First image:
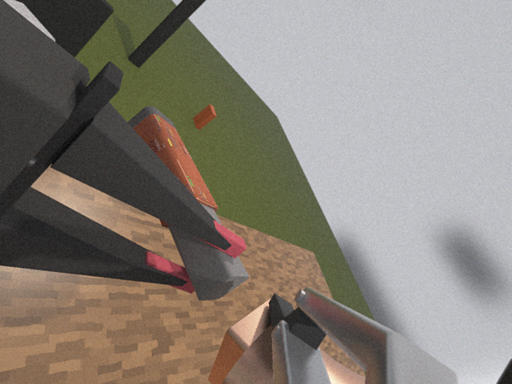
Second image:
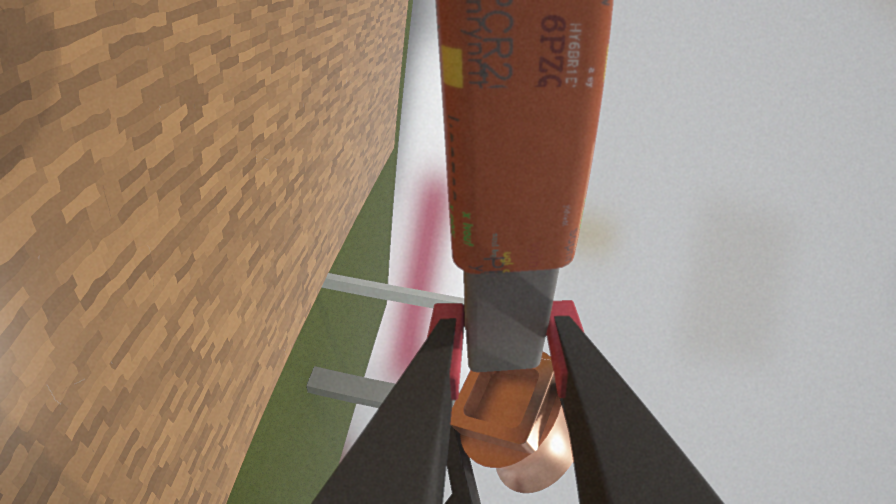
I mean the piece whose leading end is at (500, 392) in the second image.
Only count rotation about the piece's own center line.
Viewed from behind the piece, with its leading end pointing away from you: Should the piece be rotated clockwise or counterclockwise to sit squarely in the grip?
clockwise

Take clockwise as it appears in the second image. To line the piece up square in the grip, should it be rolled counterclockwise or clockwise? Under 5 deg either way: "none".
counterclockwise
